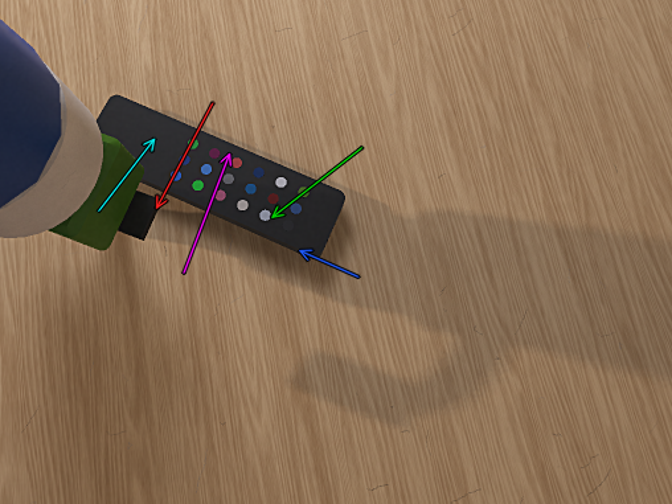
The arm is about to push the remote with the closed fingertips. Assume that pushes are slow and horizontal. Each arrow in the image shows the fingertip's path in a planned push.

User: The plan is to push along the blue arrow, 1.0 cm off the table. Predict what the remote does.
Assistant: It slides along with almost no turn.
